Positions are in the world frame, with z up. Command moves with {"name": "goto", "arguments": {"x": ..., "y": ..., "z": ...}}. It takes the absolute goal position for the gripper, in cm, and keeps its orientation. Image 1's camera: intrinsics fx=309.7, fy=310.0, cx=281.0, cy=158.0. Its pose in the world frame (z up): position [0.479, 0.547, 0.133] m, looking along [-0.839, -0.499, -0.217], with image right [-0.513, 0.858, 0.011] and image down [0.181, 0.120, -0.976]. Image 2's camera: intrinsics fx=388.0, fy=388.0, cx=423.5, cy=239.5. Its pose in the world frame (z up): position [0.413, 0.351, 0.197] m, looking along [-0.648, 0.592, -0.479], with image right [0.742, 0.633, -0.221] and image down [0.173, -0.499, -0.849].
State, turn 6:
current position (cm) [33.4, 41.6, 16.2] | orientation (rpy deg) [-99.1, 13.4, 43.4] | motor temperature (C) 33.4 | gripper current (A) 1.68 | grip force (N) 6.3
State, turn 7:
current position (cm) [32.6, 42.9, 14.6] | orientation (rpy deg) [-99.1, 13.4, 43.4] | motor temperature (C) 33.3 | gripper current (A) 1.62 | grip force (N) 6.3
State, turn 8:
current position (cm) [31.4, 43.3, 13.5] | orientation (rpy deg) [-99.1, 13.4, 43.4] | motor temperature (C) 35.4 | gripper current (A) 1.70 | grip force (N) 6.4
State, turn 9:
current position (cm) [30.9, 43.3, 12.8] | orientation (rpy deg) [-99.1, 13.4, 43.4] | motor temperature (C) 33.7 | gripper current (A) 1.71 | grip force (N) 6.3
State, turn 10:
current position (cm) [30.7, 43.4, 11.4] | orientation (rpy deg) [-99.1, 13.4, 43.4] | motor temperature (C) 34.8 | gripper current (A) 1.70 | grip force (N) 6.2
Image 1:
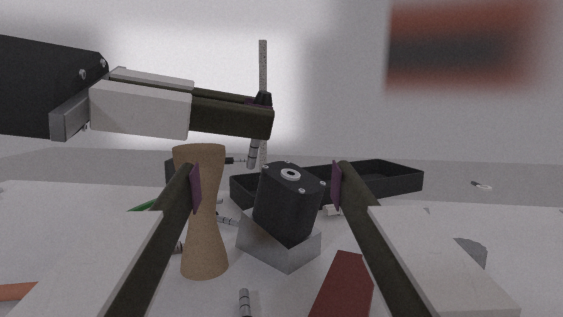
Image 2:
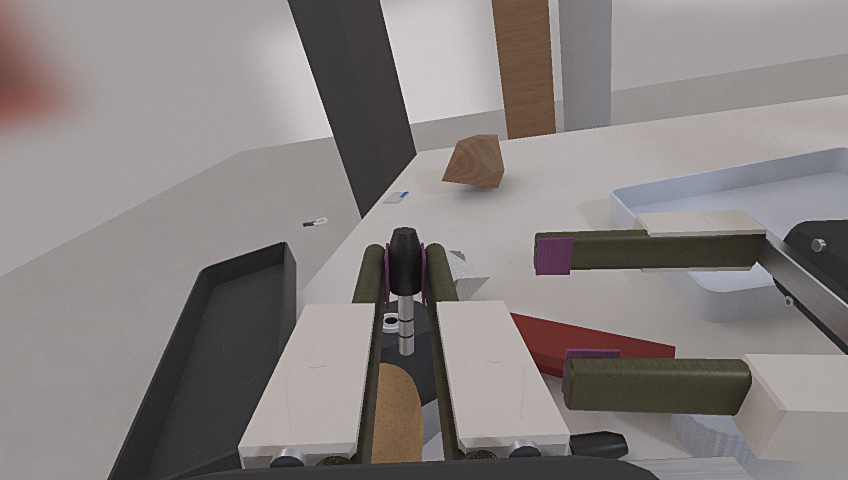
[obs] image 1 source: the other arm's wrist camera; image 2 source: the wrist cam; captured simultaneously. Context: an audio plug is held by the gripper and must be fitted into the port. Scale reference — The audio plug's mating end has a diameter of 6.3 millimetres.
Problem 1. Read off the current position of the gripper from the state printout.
[30.7, 43.4, 11.4]
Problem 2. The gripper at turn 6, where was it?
[33.4, 41.6, 16.2]
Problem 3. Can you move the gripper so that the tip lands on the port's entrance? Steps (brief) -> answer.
Now at [30.7, 43.4, 11.4]
Move by [-2.9, 1.7, -0.8]
x: 30.7 - 2.9 = 27.8
y: 43.4 + 1.7 = 45.1
z: 11.4 - 0.8 = 10.6
=> {"name": "goto", "arguments": {"x": 27.8, "y": 45.1, "z": 10.6}}
